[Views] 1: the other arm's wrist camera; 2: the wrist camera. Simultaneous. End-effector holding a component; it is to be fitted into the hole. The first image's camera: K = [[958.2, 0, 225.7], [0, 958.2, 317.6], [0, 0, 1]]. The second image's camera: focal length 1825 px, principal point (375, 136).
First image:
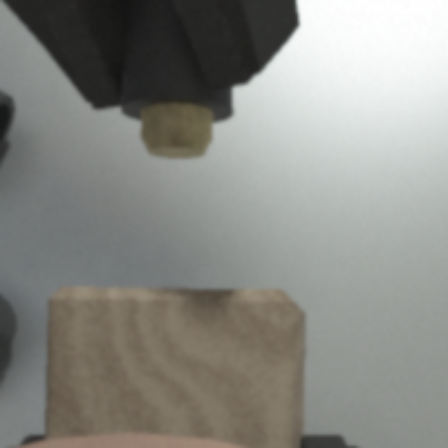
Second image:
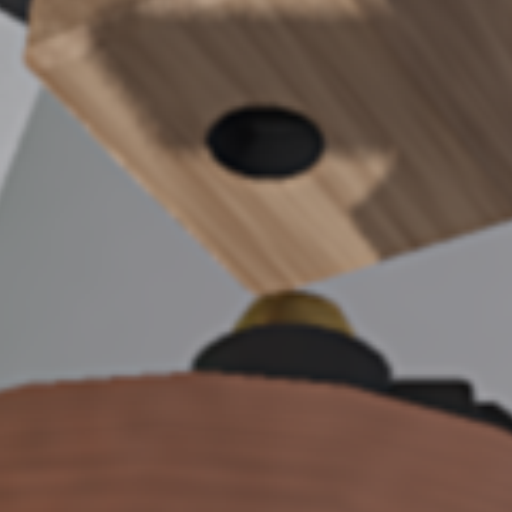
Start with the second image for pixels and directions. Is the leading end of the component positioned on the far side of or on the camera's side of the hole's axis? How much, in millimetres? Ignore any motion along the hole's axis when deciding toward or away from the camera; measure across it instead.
Camera's side, 2.2 mm

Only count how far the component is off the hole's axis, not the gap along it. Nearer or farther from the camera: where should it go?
farther

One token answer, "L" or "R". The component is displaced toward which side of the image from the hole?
R

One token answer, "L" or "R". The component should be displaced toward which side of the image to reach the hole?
L
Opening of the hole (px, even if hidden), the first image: (201, 296)
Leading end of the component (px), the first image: (176, 153)
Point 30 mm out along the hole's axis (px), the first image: (205, 74)
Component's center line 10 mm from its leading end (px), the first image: (178, 79)
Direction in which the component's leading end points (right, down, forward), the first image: [-0.02, 1.00, -0.03]
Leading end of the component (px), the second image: (294, 319)
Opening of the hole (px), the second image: (265, 143)
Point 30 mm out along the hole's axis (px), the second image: (246, 456)
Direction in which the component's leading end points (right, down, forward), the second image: [0.01, -0.76, 0.65]
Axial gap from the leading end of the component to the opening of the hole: 19.2 mm
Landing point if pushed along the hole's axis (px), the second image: (302, 128)
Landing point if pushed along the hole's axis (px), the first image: (173, 295)

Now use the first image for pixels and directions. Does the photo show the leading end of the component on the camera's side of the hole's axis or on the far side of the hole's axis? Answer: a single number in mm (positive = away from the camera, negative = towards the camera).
+0.3
